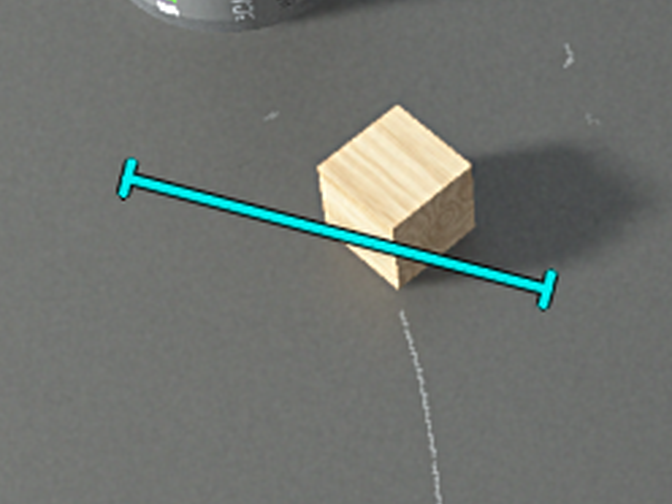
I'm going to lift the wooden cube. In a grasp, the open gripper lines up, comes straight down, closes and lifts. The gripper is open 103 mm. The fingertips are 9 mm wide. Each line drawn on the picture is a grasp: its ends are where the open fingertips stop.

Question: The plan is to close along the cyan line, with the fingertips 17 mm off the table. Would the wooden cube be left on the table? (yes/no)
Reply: yes
